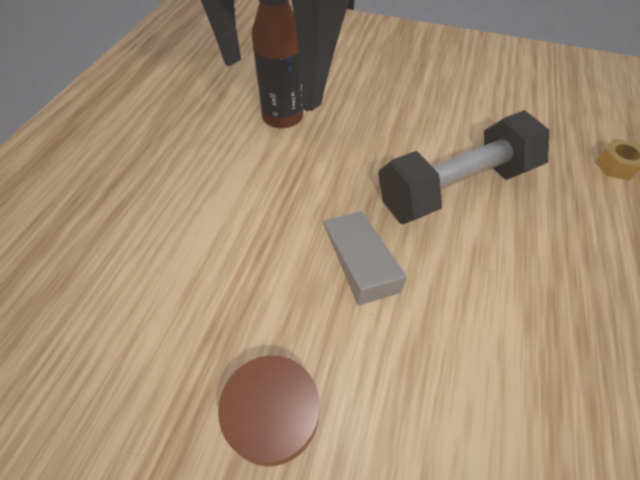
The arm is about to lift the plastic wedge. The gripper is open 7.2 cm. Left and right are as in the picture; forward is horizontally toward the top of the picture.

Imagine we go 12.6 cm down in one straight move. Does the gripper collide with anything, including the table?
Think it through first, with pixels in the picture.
Path of the gripper's tip: (270, 83) to (281, 200)
Height above the table: 14.2 cm to 1.6 cm
Nothing is in the way.
Answer: No
